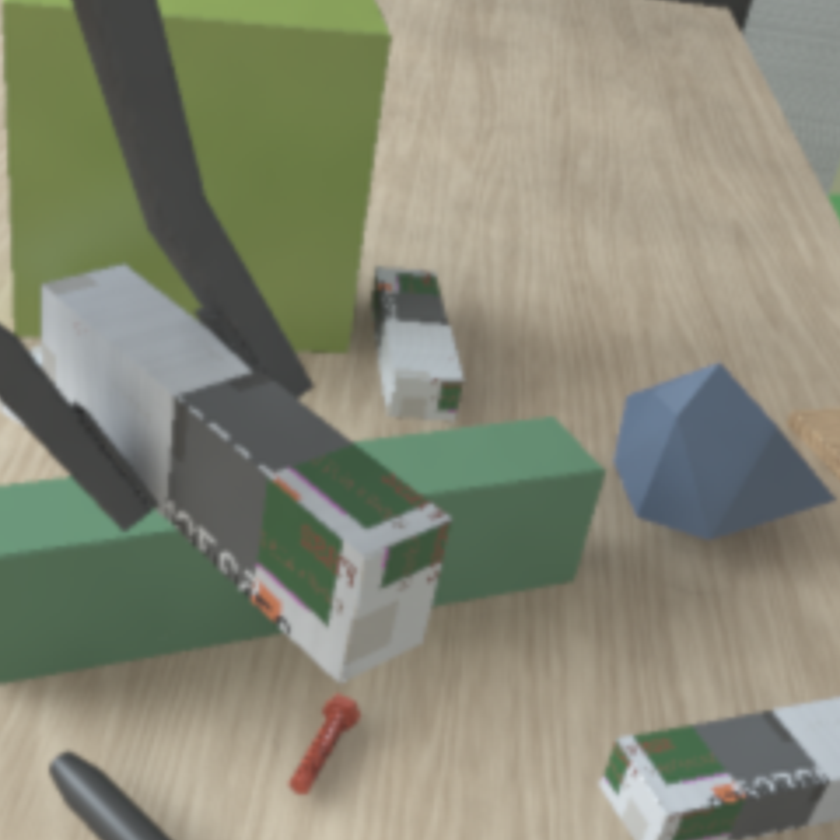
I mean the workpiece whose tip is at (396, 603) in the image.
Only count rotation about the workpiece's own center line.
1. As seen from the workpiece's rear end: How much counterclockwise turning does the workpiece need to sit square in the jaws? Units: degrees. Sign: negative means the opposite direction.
-31
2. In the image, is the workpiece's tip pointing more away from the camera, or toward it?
Toward
